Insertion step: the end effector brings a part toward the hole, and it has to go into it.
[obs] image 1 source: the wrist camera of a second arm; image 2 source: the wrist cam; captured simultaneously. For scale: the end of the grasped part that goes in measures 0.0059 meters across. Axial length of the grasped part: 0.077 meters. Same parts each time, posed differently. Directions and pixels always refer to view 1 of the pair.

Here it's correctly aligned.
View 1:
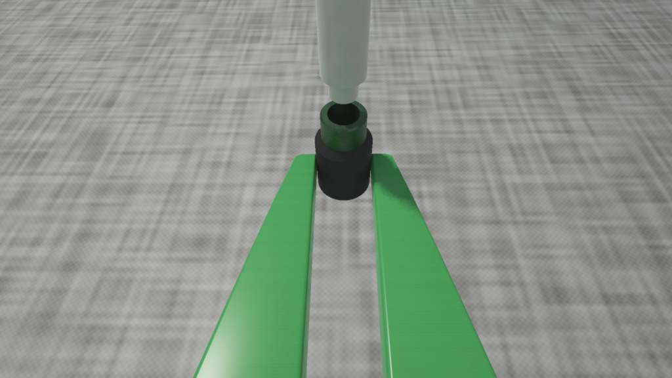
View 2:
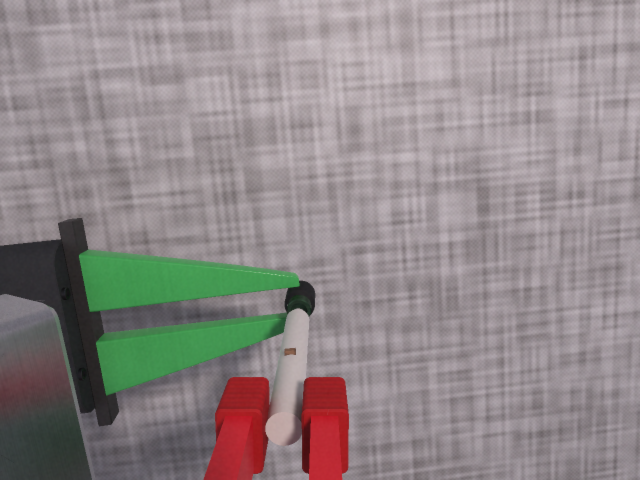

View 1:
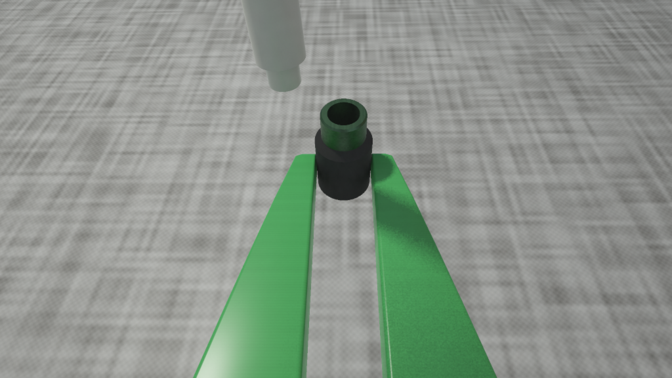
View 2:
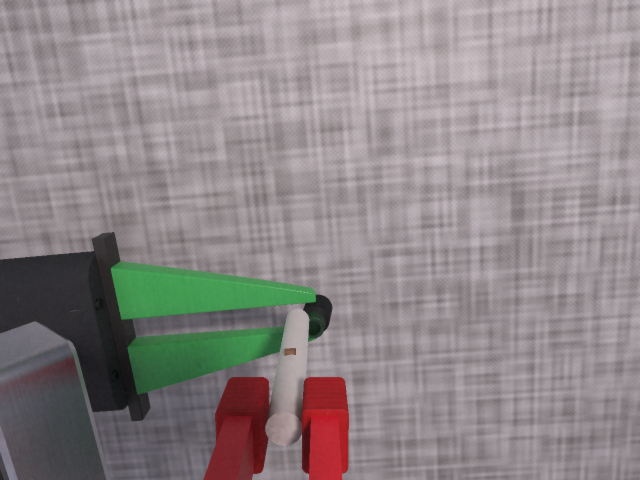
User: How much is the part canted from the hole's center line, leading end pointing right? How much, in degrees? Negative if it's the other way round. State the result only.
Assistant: +2
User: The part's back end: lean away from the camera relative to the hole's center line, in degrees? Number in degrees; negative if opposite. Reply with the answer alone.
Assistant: +7
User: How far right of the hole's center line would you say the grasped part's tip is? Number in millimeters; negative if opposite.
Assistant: -11
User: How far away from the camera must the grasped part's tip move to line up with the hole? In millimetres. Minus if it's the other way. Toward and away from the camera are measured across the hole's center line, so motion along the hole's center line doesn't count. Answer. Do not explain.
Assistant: +2
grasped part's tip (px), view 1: [285, 82]
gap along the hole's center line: 11 mm

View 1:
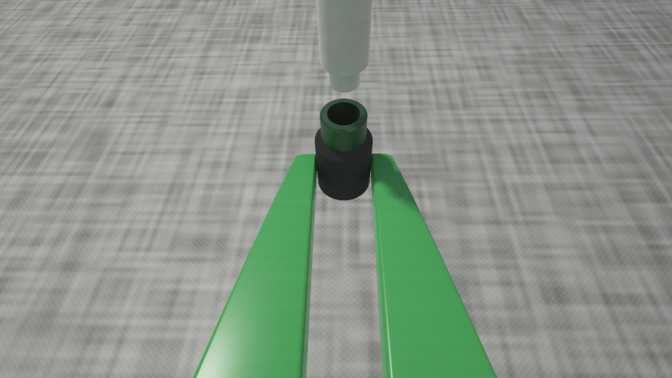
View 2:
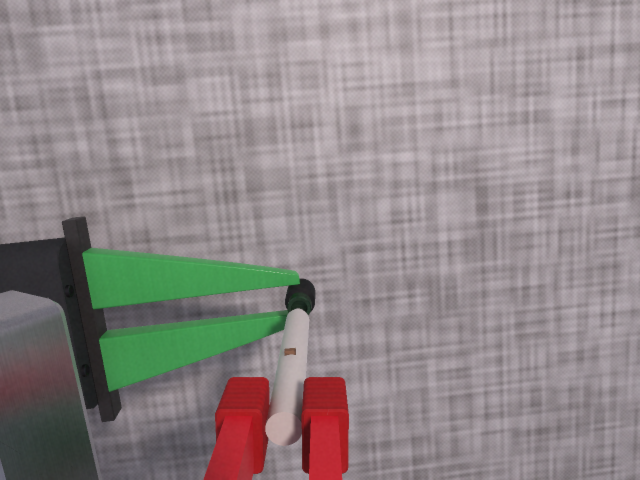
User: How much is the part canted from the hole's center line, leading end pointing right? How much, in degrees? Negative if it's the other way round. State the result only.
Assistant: 0
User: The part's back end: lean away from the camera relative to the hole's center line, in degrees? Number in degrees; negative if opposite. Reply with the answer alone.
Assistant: 0
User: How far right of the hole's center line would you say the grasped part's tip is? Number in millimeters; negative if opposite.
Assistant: 0
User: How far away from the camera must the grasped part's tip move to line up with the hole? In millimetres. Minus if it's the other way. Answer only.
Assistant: 0
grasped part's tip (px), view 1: [344, 82]
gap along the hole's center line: 8 mm

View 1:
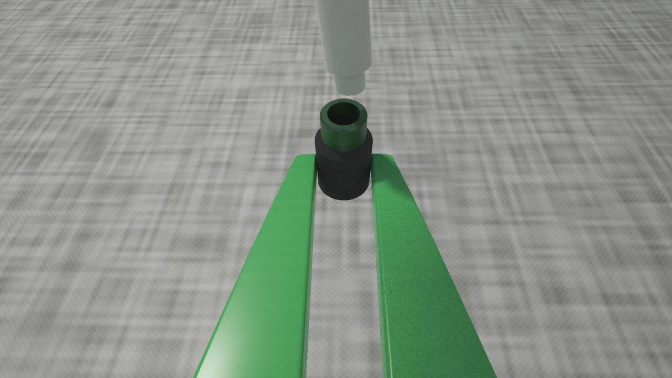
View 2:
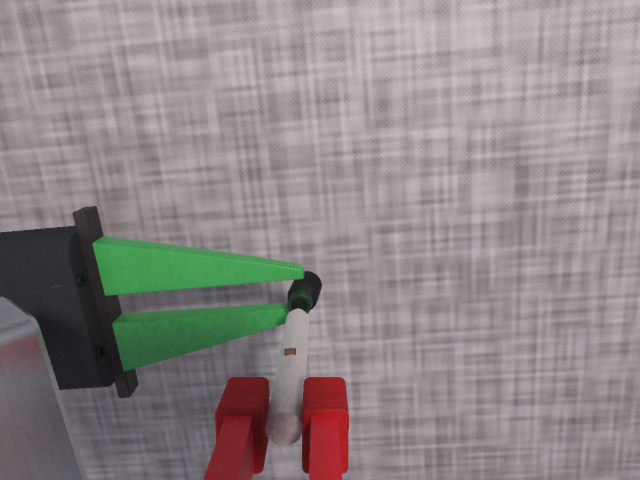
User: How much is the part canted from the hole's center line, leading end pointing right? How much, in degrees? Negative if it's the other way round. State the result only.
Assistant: +5
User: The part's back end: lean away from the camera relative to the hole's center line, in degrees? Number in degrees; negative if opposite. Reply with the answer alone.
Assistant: +8
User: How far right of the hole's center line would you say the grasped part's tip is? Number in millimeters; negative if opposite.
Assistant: +1
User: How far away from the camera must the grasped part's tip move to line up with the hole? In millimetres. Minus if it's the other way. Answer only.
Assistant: -1
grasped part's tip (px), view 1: [350, 87]
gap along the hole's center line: 6 mm

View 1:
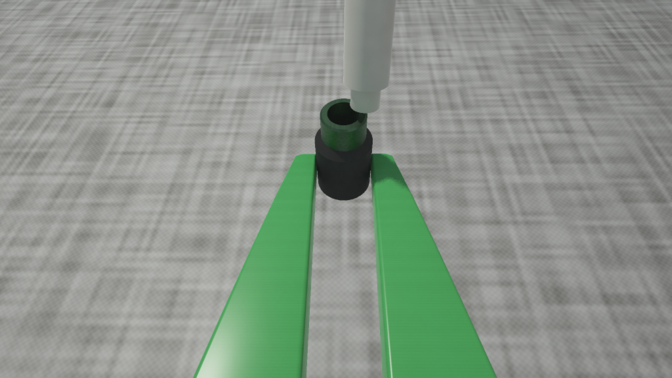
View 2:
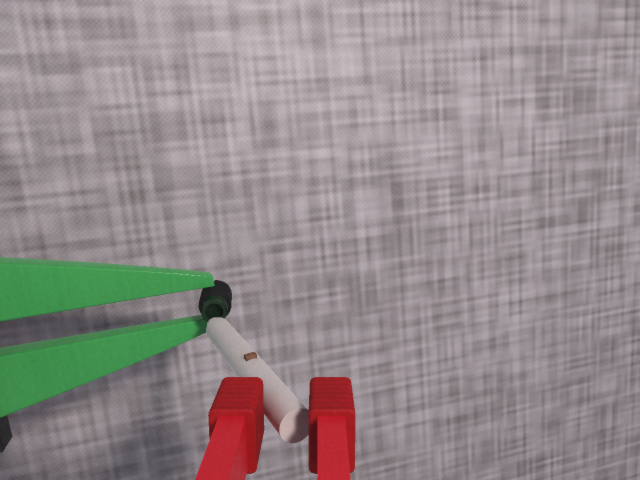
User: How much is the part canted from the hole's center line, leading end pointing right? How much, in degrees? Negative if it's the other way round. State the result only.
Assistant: 0
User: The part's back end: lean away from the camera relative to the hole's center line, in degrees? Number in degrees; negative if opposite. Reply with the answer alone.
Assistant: +17
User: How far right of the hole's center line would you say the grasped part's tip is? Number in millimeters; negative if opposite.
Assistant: +4
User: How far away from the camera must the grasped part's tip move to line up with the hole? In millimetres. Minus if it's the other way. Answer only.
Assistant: 0
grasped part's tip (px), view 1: [365, 106]
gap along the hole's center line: 2 mm
